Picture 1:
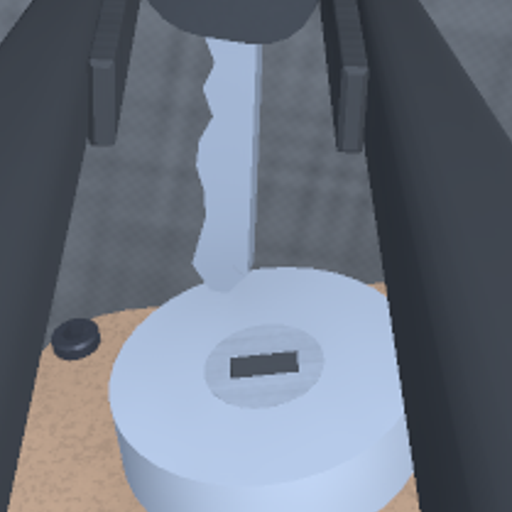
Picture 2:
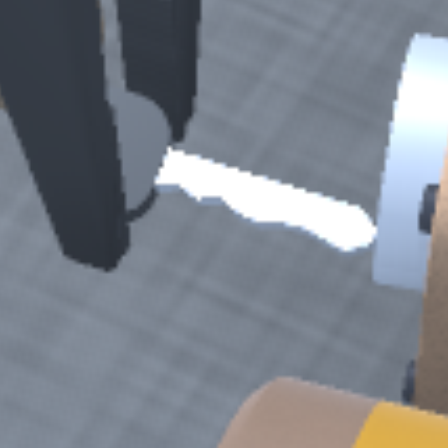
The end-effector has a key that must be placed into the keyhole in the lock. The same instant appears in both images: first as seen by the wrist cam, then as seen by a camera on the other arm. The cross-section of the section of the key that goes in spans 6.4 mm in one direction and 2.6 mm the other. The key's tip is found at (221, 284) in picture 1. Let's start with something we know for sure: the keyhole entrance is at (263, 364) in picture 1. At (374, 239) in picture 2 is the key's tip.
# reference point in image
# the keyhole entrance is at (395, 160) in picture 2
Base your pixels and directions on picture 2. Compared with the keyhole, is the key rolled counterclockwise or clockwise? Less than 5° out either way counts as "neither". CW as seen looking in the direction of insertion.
clockwise
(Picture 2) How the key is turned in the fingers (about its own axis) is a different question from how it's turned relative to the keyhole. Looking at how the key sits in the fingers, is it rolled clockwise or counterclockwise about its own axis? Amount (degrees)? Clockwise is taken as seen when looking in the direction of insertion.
clockwise, 16°
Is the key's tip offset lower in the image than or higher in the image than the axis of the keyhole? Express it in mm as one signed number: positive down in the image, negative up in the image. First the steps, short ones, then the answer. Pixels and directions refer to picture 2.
Leading end at (374, 239), keyhole at (395, 160)
Gap along the axis ≈ 1.6 mm
Pushed straight in, it lands at (385, 241)
Its miss has a component of 81.2 px down in the image
Scale that way ≈ 7.72 px/mm
Offset = 81.2 / 7.72 = 10.5 mm
Answer: 10.5
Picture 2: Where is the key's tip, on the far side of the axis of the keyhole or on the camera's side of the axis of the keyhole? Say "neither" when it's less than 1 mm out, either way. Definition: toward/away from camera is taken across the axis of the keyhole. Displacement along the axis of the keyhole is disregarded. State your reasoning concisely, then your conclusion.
Picture 2: leading end at (374, 239), keyhole at (395, 160)
Picture 1: leading end at (221, 284), keyhole at (263, 364)
Let g be the gap along the axis, d the offset away from picture 2's camera, and s the offset downward in picture 2
s ≈ 10.5 mm
In picture 2 it looks 1.1 mm out along the axis: 1.0 g - 0.07 d = 1.1
In picture 1 it looks -3.2 mm across the axis (right is positive): 0.68 d - 0.73 s = -3.2
Solving: g = 1.6 mm, d = 6.6 mm
Answer: far side
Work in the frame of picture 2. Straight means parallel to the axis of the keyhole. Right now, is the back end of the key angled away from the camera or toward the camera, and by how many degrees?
Away from the camera, 5 degrees
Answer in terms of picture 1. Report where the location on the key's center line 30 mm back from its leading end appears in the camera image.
(229, 42)
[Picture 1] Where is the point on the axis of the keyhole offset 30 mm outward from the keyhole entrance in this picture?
(223, 109)
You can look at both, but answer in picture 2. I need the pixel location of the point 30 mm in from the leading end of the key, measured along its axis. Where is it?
(169, 175)
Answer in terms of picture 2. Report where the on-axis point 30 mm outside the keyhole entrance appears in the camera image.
(172, 125)
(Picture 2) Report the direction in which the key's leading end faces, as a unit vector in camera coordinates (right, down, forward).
[0.93, 0.33, -0.15]
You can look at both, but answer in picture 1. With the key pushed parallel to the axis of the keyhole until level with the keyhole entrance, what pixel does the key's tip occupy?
(223, 296)
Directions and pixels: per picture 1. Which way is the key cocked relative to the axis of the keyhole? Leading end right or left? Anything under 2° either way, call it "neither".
left
